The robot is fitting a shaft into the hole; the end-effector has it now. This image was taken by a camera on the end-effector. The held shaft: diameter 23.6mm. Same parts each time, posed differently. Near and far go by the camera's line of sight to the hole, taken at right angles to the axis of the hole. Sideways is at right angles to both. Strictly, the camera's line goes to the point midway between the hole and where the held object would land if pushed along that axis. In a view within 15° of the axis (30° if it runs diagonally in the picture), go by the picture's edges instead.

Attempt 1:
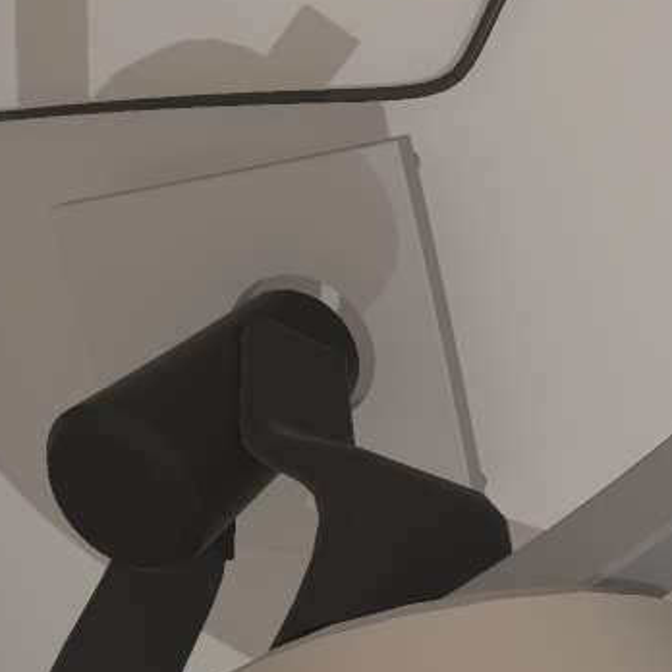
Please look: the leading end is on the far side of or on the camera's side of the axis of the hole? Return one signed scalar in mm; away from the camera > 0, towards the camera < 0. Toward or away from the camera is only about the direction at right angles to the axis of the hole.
0
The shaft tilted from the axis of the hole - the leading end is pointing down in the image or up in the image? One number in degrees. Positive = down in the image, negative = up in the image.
0
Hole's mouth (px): (298, 351)
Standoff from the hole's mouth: 0 mm

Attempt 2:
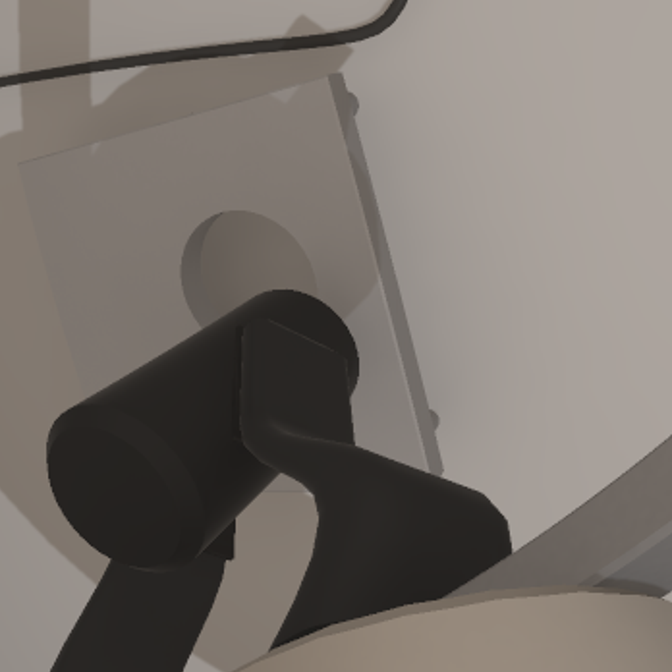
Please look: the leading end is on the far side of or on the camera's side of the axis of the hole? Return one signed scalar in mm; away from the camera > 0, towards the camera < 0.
-3
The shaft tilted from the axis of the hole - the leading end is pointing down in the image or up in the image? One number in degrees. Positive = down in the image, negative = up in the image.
0
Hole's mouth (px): (246, 285)
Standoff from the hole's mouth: 4 mm

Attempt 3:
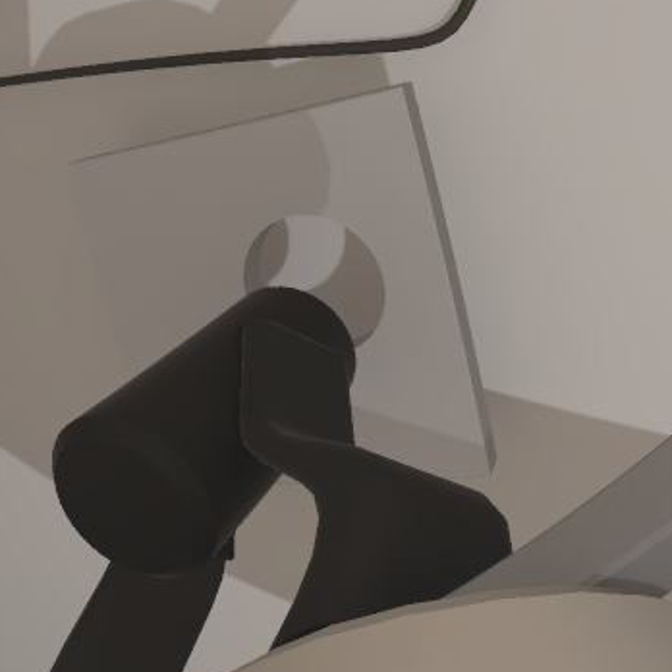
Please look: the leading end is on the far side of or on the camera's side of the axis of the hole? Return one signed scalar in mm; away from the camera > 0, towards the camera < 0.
3
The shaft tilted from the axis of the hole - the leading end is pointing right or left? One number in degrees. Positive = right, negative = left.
0
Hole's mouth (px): (312, 287)
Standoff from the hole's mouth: 13 mm

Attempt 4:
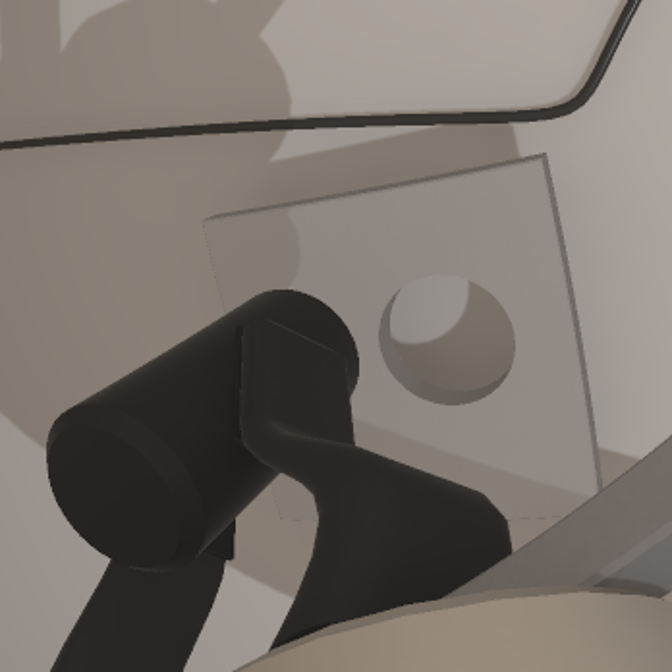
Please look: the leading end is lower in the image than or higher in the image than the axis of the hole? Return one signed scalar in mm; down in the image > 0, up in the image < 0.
-6
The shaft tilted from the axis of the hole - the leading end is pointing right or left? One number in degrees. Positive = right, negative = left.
0
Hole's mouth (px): (445, 342)
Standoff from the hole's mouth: 28 mm
